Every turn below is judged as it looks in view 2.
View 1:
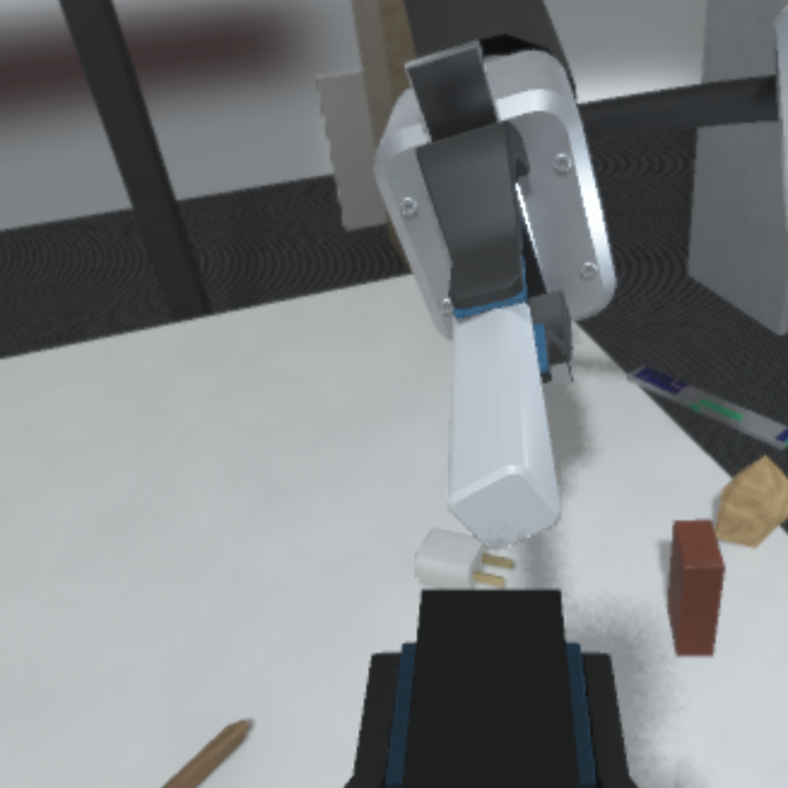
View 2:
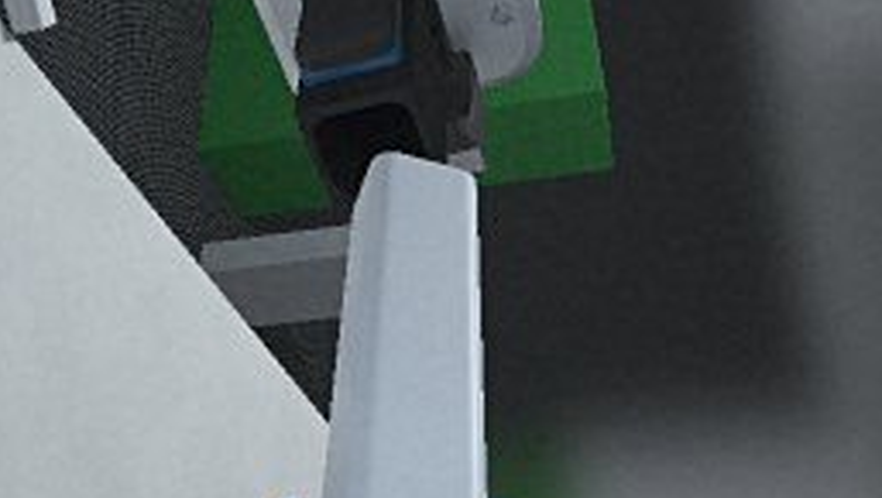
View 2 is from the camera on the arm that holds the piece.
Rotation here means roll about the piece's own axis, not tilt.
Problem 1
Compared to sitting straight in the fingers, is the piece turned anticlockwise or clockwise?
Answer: Clockwise
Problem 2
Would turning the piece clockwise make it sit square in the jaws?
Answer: No
